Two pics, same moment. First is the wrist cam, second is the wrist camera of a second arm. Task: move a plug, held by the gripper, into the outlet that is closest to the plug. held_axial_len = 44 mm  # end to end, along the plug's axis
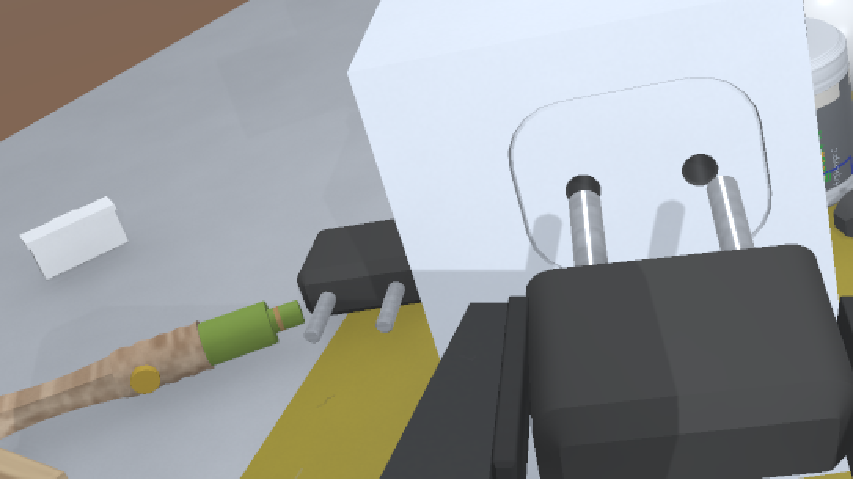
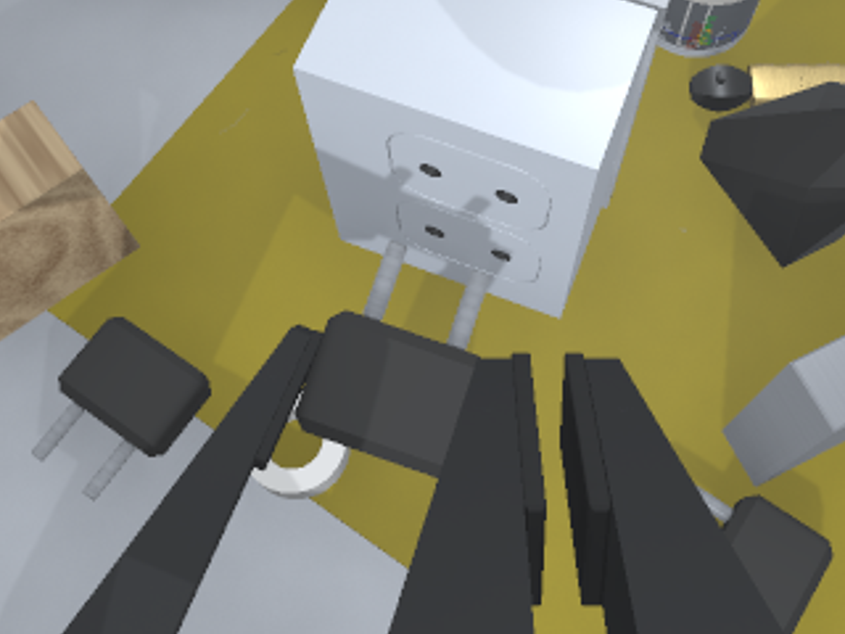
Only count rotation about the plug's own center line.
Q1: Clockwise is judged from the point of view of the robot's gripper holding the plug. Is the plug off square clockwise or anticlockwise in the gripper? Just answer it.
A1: anticlockwise
